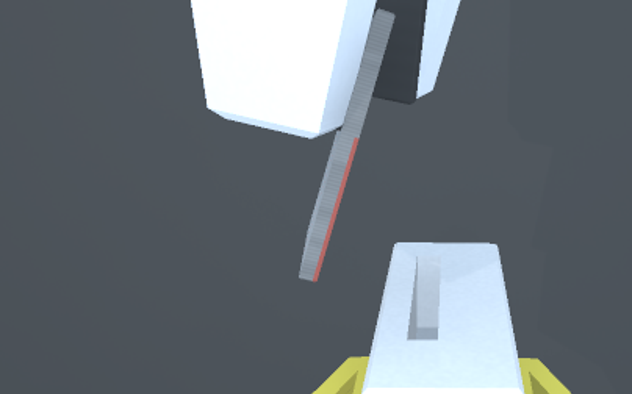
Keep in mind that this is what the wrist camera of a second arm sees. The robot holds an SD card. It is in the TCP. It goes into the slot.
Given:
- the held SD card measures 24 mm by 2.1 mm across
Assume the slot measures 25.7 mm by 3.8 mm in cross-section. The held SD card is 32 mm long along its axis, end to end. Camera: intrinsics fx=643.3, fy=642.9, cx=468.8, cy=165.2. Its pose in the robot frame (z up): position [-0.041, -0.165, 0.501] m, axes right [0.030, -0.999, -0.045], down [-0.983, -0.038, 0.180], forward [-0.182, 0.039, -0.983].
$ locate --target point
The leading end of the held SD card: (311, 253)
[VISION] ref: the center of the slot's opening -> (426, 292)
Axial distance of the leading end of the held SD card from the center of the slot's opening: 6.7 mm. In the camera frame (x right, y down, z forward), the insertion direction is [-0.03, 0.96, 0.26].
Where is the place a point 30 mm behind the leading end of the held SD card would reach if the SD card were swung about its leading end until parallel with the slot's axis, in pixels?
(301, 23)
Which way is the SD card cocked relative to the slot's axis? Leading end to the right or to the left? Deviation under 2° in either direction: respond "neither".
Left
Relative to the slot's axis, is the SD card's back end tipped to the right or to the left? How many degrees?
Right, 17.1°
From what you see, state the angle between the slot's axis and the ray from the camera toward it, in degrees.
63.5°
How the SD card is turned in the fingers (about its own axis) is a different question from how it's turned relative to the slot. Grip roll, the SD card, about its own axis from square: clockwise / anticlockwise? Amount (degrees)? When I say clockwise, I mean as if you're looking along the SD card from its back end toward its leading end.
Anticlockwise, 26.5°
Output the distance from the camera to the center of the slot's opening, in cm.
9.2 cm
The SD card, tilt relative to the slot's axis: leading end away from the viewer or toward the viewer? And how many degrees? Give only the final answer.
Toward, 8.8°
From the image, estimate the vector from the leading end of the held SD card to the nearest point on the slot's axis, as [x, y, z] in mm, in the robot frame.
[0.3, -15.0, -3.7]
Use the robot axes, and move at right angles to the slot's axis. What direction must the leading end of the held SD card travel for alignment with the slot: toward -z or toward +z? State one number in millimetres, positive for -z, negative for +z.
3.7
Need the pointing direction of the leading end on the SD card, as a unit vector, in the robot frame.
[-0.96, 0.26, 0.12]
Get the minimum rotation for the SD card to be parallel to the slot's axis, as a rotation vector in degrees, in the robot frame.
[-1, -12, 15]
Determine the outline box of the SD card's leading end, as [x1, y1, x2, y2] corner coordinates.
[298, 231, 321, 282]
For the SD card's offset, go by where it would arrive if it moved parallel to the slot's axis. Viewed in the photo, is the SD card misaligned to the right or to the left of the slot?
Left
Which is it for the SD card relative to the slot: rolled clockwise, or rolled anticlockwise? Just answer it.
Anticlockwise
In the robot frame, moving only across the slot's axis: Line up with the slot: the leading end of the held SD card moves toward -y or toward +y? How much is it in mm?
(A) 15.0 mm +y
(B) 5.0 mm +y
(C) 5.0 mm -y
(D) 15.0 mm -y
D
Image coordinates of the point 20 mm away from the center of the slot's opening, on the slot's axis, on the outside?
(427, 154)
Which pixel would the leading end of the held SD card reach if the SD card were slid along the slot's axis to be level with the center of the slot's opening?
(313, 299)
